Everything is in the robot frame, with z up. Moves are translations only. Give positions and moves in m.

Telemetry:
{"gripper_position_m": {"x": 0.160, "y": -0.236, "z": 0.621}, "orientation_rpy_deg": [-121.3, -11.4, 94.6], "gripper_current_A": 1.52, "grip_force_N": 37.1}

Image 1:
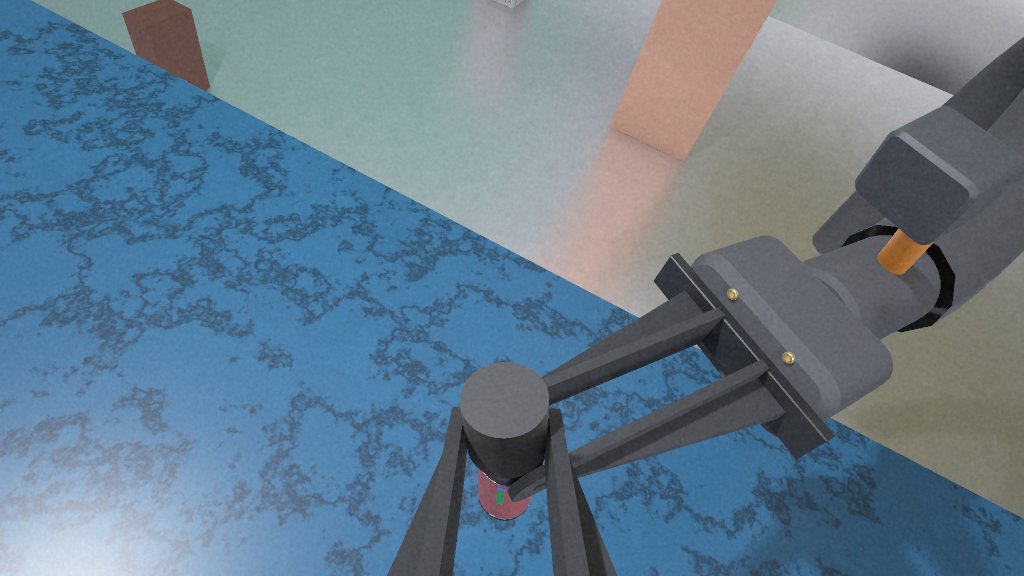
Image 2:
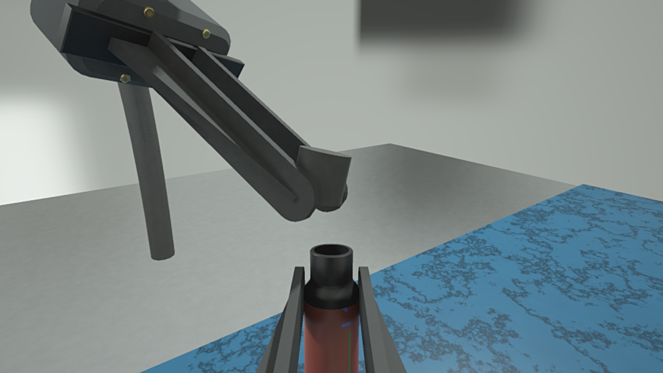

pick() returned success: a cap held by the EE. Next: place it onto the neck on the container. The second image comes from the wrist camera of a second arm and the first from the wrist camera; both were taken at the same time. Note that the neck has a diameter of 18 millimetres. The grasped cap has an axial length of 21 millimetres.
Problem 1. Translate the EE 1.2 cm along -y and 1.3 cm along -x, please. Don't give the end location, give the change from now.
{"x": -0.013, "y": -0.012, "z": 0.000}
